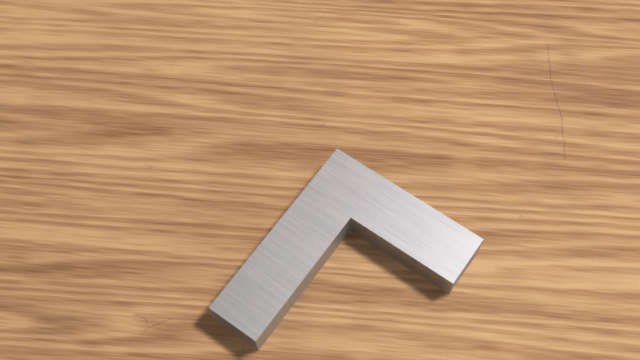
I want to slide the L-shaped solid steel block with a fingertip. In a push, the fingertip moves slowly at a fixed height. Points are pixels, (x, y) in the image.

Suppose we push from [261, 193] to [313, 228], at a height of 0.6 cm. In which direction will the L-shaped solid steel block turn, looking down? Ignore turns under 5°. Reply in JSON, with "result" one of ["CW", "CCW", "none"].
{"result": "none"}
